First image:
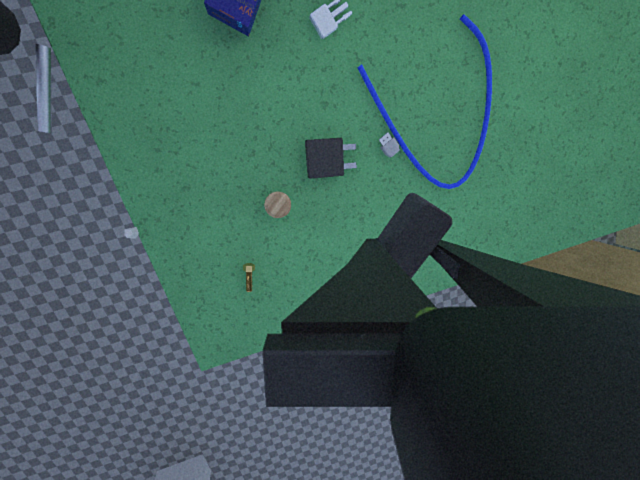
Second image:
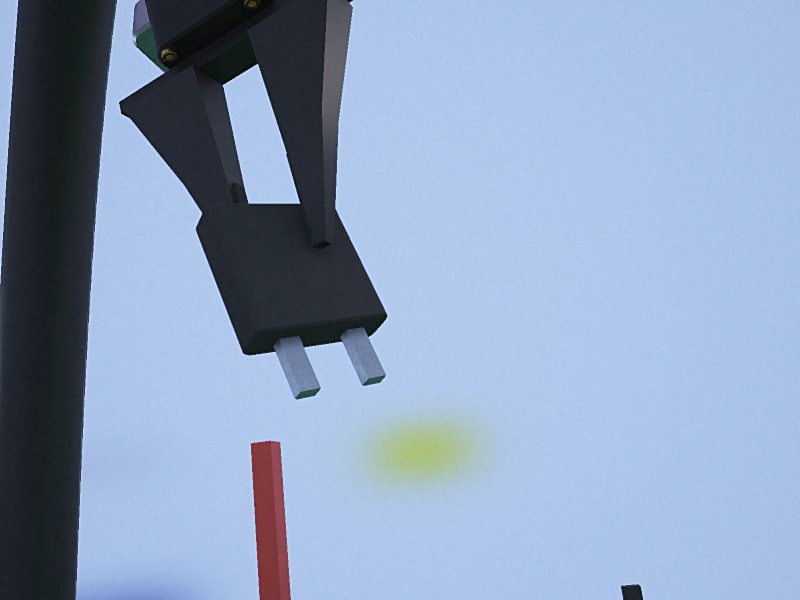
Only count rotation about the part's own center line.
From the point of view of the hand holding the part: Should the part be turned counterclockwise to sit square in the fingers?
yes
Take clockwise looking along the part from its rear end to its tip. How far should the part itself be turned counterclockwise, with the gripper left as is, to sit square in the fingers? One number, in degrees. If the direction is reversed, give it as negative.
31
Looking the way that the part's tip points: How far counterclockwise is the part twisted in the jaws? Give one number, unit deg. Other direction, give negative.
-31
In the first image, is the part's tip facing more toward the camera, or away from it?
away
